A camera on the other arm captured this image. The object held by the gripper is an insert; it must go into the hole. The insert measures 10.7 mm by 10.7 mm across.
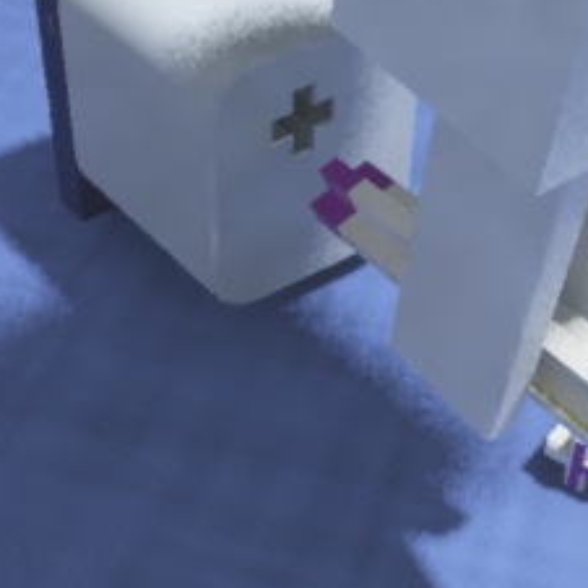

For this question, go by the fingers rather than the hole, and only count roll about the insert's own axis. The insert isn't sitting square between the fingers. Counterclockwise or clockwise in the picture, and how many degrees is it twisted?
Counterclockwise, 22°

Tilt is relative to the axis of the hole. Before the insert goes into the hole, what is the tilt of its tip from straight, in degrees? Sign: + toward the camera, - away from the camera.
-14°

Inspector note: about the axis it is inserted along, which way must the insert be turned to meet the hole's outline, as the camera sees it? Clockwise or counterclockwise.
clockwise

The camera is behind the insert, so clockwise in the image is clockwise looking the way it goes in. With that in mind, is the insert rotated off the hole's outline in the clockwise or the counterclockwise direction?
It's rotated off in the counterclockwise direction.

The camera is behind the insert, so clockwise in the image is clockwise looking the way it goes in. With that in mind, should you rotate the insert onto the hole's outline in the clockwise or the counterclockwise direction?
Rotate it in the clockwise direction.

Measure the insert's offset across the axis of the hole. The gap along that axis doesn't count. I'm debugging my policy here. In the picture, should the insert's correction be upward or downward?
Upward

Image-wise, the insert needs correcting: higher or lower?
Higher

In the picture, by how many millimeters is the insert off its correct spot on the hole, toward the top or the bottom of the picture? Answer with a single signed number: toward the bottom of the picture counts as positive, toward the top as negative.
+4.6 mm

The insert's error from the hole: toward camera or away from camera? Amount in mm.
Away from camera, 2.9 mm.
